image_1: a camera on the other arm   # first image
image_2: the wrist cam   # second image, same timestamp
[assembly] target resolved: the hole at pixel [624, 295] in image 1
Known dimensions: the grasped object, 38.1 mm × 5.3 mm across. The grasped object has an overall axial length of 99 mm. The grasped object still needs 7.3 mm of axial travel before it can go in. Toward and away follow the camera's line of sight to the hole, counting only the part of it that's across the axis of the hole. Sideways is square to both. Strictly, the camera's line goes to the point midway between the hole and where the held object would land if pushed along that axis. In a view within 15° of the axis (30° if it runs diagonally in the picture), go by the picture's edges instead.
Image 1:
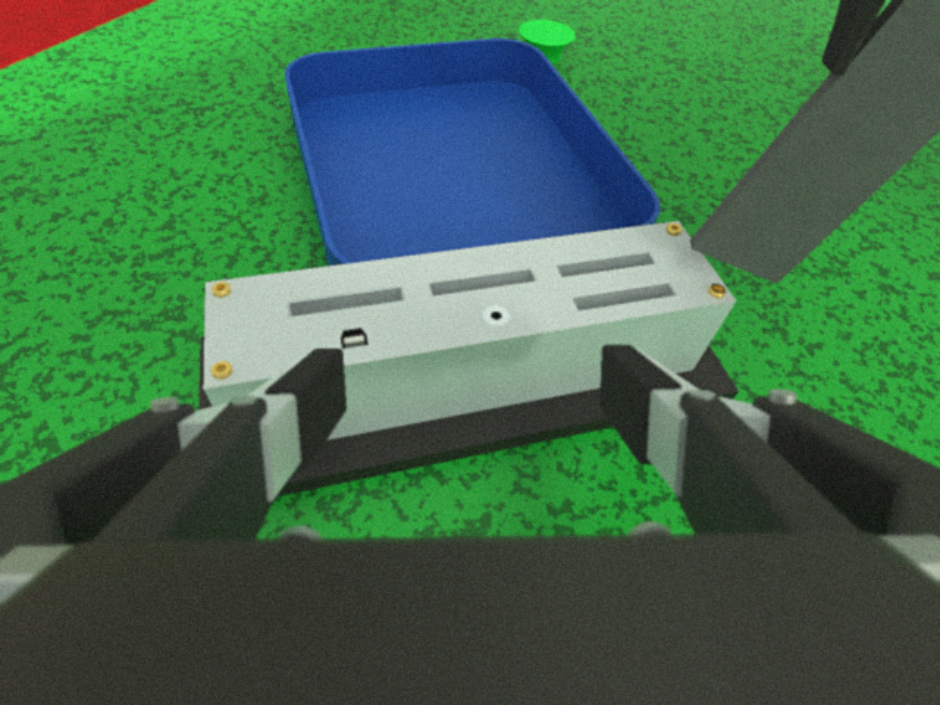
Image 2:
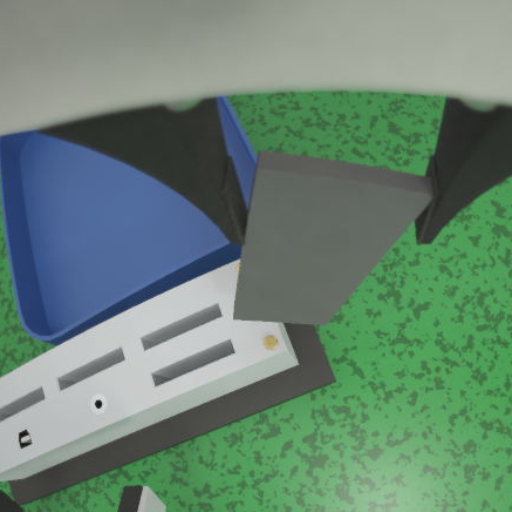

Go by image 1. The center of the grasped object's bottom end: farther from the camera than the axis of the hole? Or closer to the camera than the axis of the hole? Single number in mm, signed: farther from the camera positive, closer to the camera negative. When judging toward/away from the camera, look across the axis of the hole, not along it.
31.8
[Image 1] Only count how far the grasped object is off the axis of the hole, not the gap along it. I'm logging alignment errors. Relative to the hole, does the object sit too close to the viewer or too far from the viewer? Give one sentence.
It sits too far from the viewer.
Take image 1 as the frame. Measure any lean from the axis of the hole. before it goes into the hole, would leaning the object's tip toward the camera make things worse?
yes
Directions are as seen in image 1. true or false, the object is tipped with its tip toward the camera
true
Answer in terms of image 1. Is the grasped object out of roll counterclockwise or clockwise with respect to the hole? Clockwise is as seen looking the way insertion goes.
clockwise
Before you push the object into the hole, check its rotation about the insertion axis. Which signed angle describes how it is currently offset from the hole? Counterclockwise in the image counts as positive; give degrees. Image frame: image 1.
-21.9°
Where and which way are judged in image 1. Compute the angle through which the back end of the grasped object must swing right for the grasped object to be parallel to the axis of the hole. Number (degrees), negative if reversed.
-13.4
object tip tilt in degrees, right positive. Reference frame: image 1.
-13.4
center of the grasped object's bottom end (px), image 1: (733, 262)
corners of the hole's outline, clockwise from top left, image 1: (572, 296), (668, 282), (676, 294), (578, 309)
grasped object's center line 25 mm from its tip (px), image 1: (782, 211)
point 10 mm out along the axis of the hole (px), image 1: (632, 276)
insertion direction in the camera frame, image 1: [-0.07, 0.61, 0.79]
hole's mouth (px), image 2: (191, 362)
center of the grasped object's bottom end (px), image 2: (280, 316)
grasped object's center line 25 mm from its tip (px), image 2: (290, 294)
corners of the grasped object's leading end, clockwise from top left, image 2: (233, 307), (325, 313), (326, 325), (232, 319)
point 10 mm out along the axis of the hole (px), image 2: (183, 359)
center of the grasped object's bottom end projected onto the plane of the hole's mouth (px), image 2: (282, 320)
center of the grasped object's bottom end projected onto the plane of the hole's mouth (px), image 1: (725, 276)
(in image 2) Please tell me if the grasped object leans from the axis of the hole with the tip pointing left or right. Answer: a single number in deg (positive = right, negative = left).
-16.5
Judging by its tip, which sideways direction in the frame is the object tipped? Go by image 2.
Left
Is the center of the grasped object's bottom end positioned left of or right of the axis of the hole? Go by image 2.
right
